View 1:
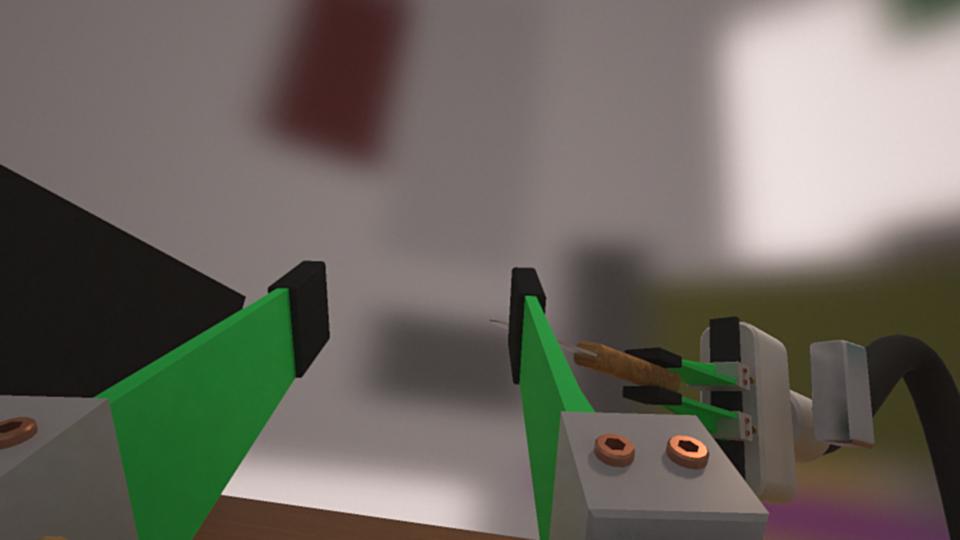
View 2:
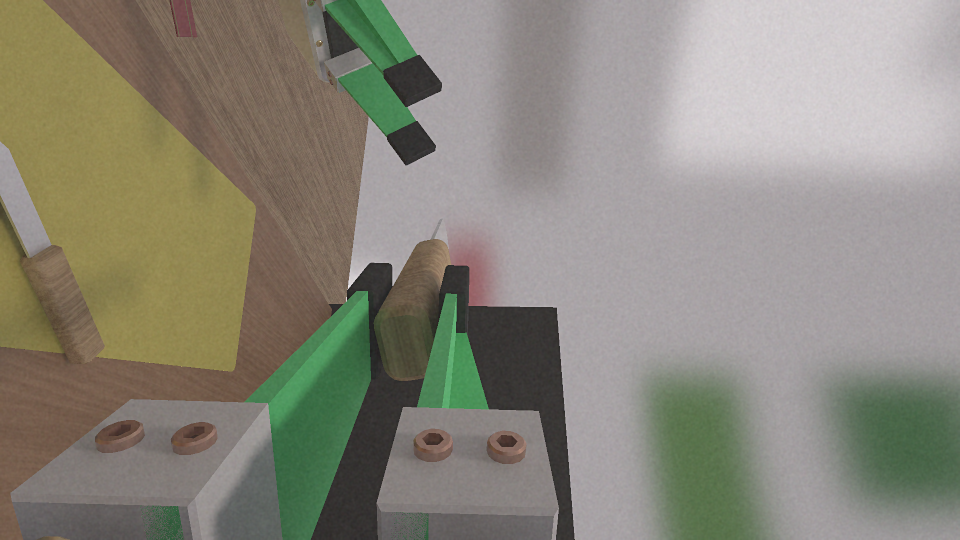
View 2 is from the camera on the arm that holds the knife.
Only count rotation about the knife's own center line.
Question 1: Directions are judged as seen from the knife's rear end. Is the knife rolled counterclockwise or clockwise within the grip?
counterclockwise

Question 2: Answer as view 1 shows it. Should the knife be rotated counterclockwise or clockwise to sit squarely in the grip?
counterclockwise

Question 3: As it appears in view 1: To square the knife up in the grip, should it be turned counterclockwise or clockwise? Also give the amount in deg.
counterclockwise, 11°

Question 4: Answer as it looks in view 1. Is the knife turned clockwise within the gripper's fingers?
yes

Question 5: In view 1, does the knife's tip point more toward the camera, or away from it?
toward
